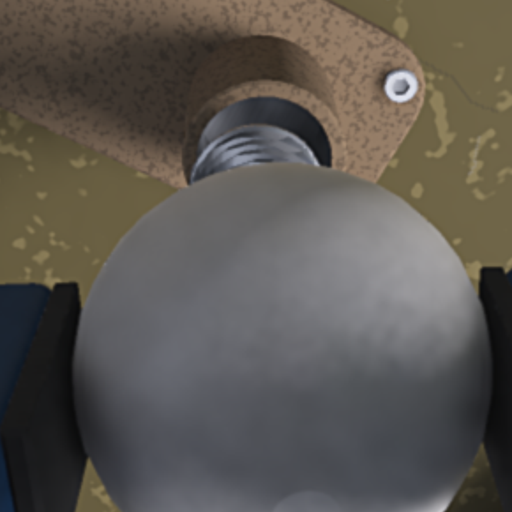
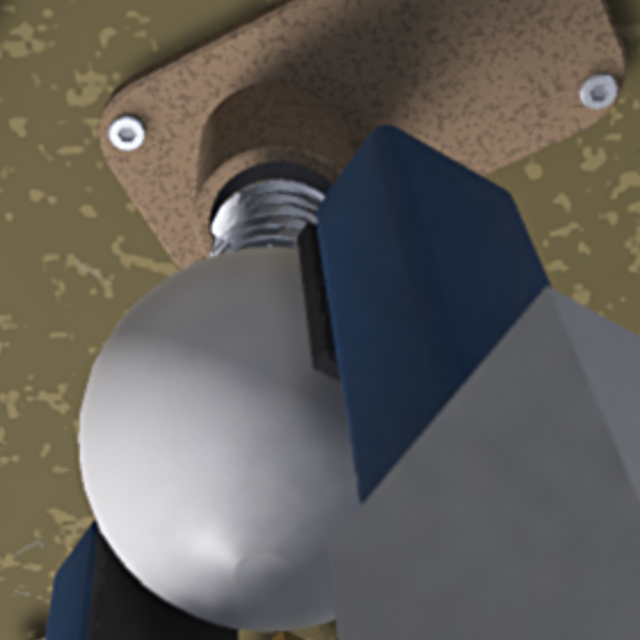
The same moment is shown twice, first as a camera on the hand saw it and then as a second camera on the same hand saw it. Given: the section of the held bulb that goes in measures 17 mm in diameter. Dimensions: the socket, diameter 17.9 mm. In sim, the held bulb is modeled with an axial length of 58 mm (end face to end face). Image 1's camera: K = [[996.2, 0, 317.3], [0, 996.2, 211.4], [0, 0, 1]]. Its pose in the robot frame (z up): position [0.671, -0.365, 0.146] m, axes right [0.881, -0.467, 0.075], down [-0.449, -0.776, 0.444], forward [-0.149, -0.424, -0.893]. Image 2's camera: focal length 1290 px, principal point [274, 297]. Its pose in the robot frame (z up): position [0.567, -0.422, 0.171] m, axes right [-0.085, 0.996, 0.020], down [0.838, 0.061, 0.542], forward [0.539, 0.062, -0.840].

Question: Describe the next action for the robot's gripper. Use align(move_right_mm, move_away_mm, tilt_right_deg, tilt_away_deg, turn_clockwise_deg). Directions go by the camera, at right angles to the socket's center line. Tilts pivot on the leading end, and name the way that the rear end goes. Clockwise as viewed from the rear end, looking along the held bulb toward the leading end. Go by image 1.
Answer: align(1.2, -0.7, -3, -2, 0)
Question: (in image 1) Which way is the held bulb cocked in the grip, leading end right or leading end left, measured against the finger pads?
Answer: left
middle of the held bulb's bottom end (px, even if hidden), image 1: [256, 182]
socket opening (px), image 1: [264, 160]
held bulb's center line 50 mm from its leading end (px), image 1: [295, 447]
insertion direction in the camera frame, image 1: [-0.08, -0.44, 0.89]
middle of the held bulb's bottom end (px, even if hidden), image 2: [279, 234]
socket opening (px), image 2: [277, 222]
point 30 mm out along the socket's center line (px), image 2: [283, 357]
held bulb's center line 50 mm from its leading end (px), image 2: [266, 512]
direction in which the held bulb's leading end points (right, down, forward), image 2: [0.03, -0.56, 0.83]
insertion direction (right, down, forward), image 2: [-0.02, -0.54, 0.84]
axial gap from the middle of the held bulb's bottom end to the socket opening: 5.3 mm
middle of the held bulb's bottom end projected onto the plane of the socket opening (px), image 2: [278, 213]
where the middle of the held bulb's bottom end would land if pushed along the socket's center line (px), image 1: [255, 165]
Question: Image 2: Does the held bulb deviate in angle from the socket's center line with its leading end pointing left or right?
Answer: right
